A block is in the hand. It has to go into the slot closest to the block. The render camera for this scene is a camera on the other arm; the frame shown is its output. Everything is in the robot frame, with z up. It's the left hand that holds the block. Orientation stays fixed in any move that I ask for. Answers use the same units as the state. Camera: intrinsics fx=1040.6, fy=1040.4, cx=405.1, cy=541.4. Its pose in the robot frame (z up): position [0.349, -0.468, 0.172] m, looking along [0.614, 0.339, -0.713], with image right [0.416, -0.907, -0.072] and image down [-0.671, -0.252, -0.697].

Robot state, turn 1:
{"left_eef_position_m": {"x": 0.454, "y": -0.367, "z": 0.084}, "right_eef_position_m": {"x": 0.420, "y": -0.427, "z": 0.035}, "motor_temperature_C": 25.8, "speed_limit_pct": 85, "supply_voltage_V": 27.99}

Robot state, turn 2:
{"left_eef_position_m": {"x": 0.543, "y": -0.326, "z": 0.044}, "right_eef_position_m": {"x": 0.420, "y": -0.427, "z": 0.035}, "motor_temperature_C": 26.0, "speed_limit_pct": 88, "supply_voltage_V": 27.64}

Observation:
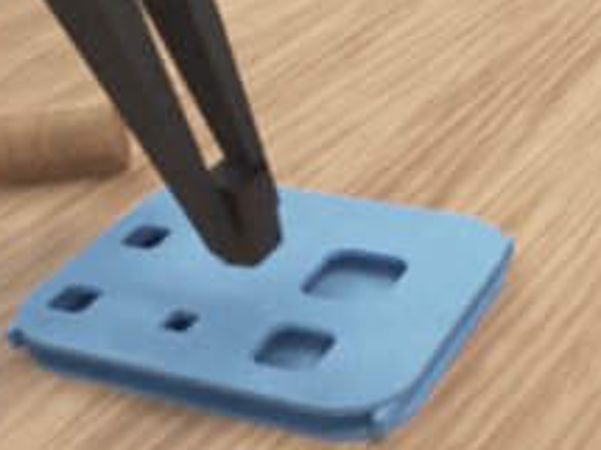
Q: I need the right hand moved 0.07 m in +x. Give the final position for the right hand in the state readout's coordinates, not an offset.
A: {"x": 0.490, "y": -0.427, "z": 0.035}
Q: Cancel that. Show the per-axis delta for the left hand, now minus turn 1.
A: {"x": 0.089, "y": 0.041, "z": -0.040}
